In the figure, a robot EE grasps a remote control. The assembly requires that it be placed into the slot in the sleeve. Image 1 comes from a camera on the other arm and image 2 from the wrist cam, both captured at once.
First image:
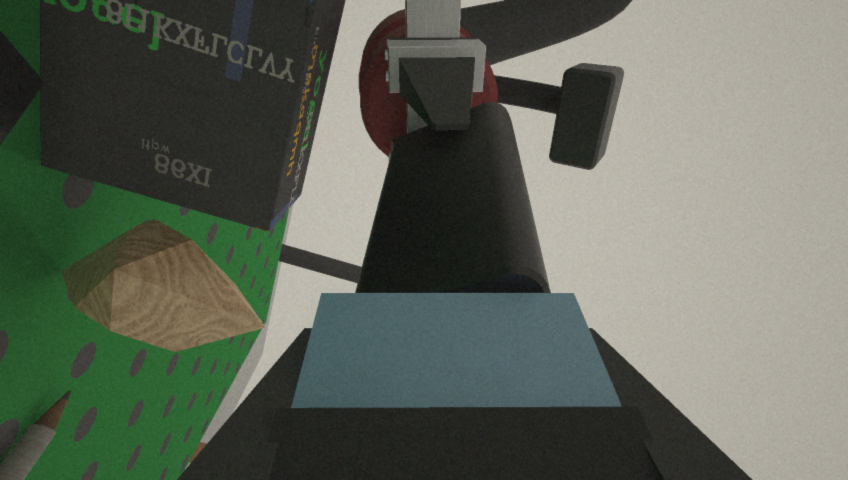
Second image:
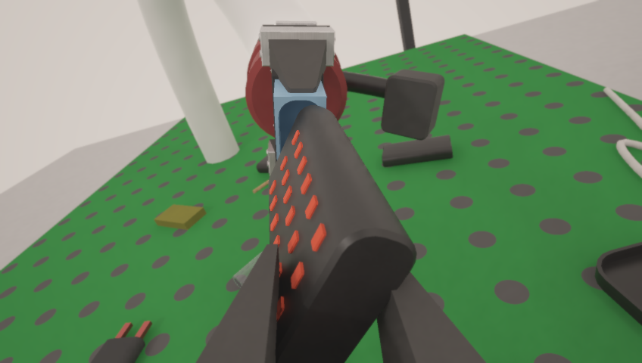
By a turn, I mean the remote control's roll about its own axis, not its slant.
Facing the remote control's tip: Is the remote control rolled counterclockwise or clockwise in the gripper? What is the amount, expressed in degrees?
Counterclockwise, 24.4°

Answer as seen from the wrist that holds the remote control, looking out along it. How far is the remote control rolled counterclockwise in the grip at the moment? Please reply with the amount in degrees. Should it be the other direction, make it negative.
-24.4

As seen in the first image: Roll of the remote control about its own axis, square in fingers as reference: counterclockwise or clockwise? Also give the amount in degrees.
Counterclockwise, 24.4°

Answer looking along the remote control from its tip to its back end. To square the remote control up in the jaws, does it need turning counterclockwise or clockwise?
Clockwise

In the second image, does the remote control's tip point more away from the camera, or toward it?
Away
